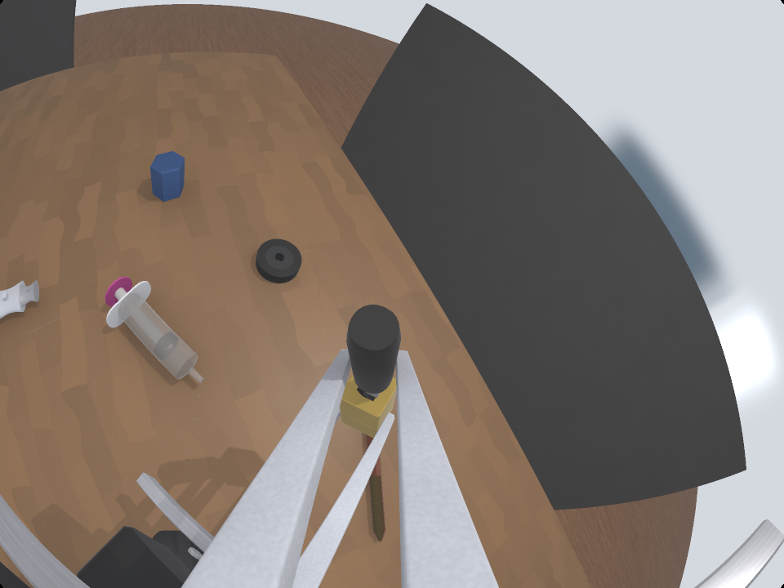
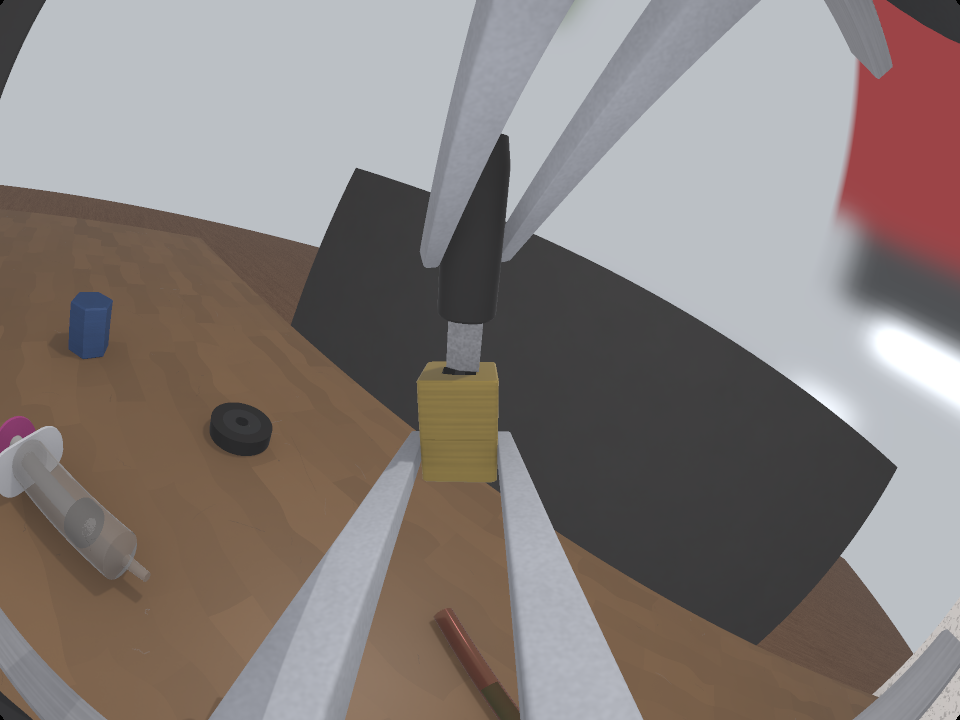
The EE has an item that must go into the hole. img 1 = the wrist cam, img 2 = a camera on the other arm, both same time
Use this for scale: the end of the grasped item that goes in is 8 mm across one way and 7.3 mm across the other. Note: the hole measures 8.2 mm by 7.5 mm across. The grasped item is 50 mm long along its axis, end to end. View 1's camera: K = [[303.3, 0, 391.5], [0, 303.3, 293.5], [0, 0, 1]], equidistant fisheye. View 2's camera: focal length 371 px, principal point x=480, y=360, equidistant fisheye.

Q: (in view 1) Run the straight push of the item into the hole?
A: Not yet. Tilt the item's back end 15° farther from the camera, pivoting on its leading end. Move the item 1.3 mm left and 1.1 mm closer to the camera. Then push it straight in.
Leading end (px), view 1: x=373, y=384
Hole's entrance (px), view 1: x=369, y=388
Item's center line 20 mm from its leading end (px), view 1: x=373, y=368
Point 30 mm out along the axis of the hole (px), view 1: x=373, y=338
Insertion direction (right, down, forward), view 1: [-0.10, 0.73, 0.68]
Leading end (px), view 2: x=463, y=363
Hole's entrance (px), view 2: x=459, y=370
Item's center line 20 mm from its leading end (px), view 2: x=469, y=278
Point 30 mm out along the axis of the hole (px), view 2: x=458, y=235
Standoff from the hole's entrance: 1.3 mm
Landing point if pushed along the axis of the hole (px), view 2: x=463, y=368
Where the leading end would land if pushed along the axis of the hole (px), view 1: x=373, y=386
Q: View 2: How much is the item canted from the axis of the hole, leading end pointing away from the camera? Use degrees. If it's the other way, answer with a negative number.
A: 15
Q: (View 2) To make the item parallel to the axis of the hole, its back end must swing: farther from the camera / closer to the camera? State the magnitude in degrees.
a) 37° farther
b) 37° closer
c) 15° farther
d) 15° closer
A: c
